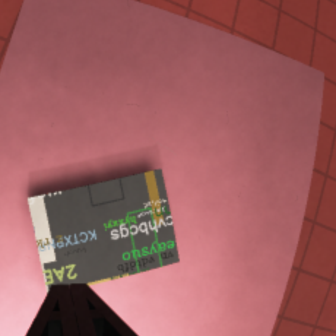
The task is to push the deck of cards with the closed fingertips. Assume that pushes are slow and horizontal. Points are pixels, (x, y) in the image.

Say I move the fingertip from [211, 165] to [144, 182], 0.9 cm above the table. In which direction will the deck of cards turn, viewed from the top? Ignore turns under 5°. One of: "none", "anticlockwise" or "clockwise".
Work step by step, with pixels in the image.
In the image, it goes mostly left.
The center of mass is at [103, 230].
The push's line passes above the center of mass.
Pushing left, above the center of mass, turns it counterclockwise.
Answer: anticlockwise
